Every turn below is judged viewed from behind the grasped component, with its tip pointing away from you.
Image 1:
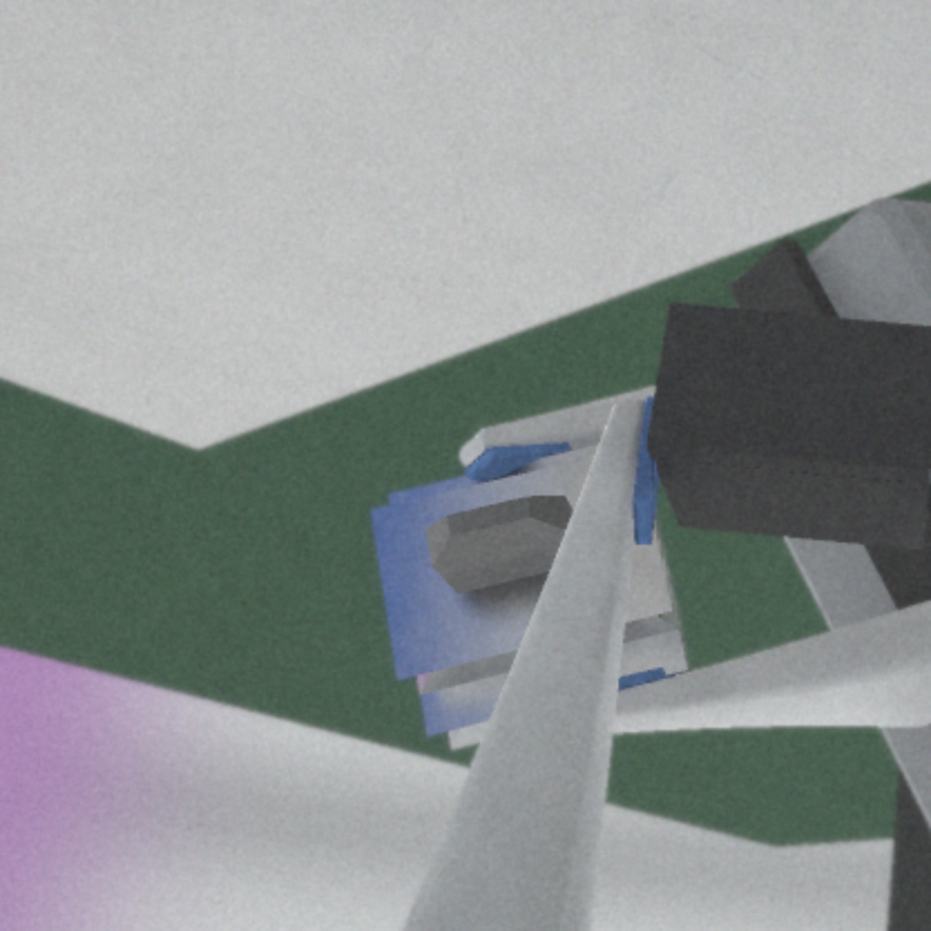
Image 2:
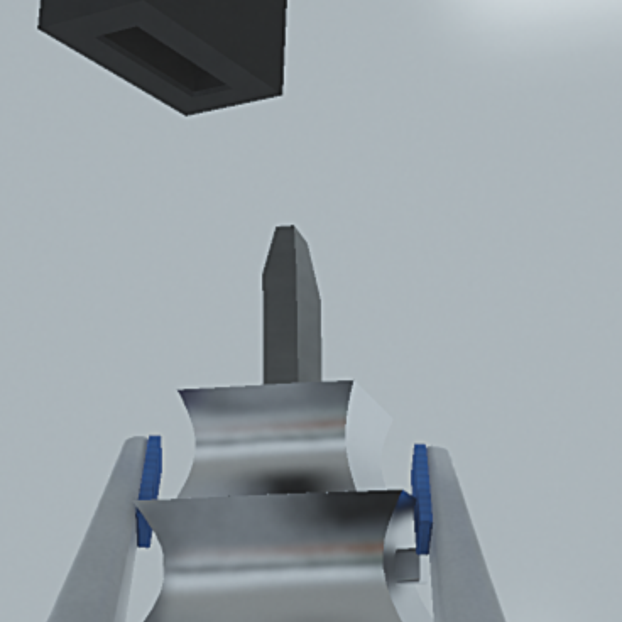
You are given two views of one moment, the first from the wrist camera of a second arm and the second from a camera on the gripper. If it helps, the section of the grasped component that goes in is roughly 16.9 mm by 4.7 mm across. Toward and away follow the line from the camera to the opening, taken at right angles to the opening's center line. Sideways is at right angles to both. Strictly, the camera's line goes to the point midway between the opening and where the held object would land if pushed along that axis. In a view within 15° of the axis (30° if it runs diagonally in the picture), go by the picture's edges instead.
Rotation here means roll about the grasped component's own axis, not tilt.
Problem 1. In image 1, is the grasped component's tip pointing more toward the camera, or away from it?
Toward
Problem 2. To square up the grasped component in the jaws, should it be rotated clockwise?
Yes
